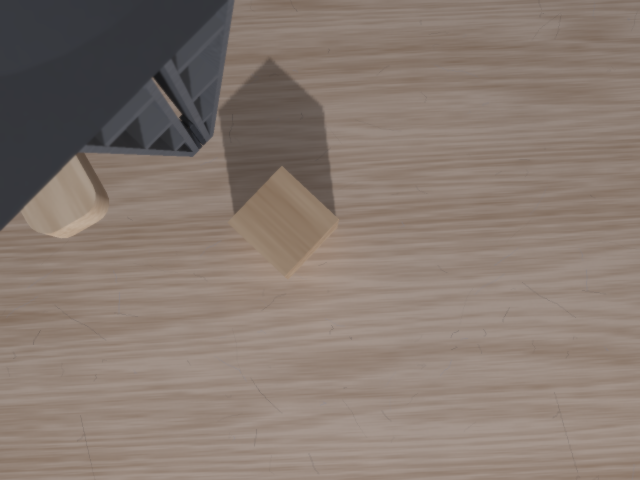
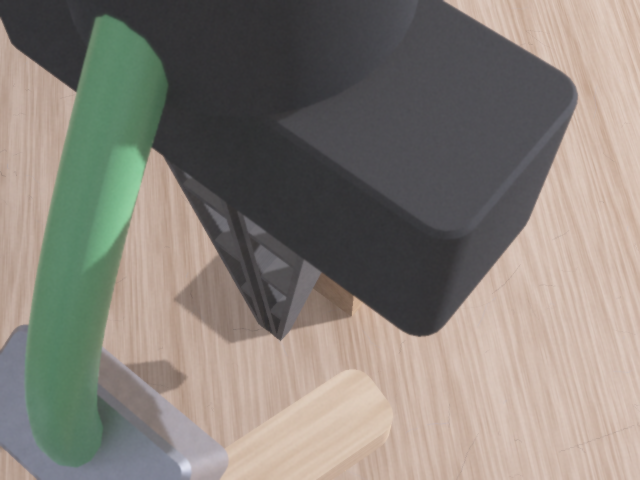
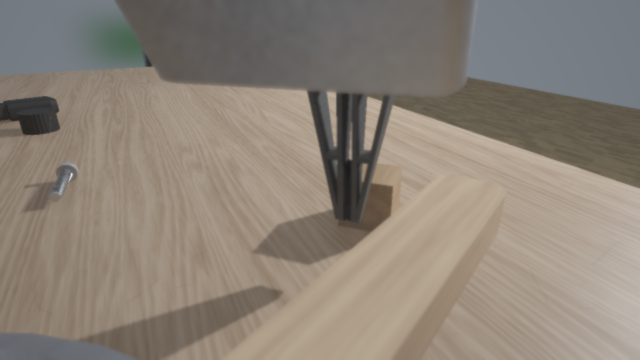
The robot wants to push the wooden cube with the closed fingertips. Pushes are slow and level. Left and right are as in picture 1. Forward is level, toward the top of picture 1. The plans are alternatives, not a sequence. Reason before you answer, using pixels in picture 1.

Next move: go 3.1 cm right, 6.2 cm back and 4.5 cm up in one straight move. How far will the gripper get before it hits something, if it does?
Path of the gripper's tip: [197, 141] to [283, 337]
Height above the table: 2.0 cm to 6.6 cm
Nothing is in the way.
Answer: All the way

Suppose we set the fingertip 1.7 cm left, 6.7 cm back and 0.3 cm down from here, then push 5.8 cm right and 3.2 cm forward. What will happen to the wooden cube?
Center of mass: [285, 225]
Path: [145, 344] to [324, 247]
Looking along the push, its line passes 1.3 cm right of the center of mass.
Pushing on the right turns it counterclockwise.
Answer: It slides, and turns counterclockwise by about 55° (seen from above).

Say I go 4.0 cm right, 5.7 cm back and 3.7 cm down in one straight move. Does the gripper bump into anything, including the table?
Path of the gripper's tip: [197, 141] to [319, 314]
Height above the table: 2.0 cm to -1.7 cm
After 2.7 cm, a finger hits the wooden cube at [248, 201].
Answer: Yes

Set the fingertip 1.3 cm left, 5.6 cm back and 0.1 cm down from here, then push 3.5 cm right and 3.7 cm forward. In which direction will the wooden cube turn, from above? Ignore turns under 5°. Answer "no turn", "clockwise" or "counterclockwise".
Center of mass: [285, 225]
Path: [157, 312] to [266, 199]
Looking along the push, its line passes 1.0 cm left of the center of mass.
Pushing on the left turns it clockwise.
Answer: clockwise

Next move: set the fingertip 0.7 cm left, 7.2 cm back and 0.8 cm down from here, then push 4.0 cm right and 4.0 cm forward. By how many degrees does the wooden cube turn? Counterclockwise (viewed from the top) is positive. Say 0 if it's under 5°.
Center of mass: [285, 225]
Path: [177, 358] to [297, 239]
Looking along the push, its line passes 0.6 cm right of the center of mass.
Pushing on the right turns it counterclockwise.
Answer: 24

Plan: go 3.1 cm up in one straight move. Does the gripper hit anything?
Path of the gripper's tip: [197, 141] to [180, 117]
Height above the table: 2.0 cm to 5.1 cm
Nothing is in the way.
Answer: No
